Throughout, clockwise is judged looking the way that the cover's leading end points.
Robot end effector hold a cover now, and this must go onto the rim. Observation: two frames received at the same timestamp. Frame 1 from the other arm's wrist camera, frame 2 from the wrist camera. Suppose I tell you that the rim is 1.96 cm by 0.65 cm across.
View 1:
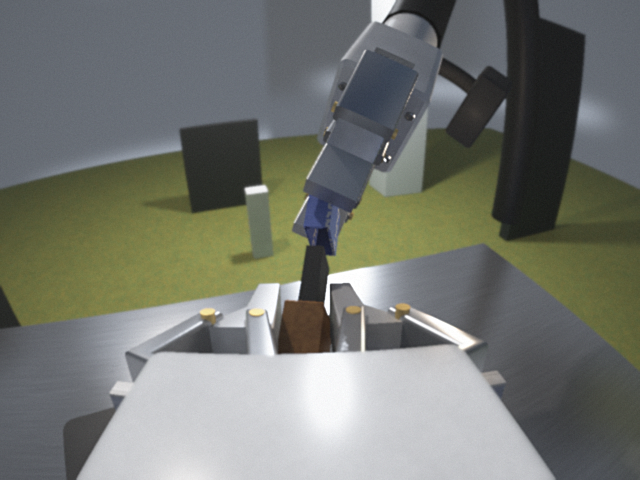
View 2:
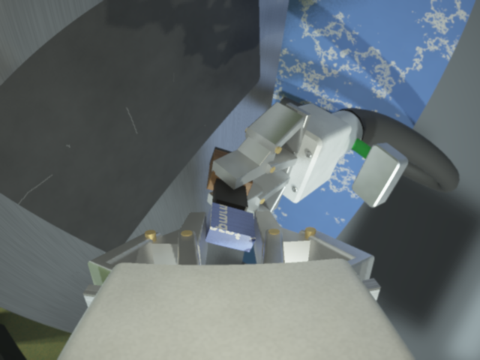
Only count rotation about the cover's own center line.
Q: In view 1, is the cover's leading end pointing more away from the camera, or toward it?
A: Toward
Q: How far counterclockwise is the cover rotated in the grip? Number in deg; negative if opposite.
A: -20
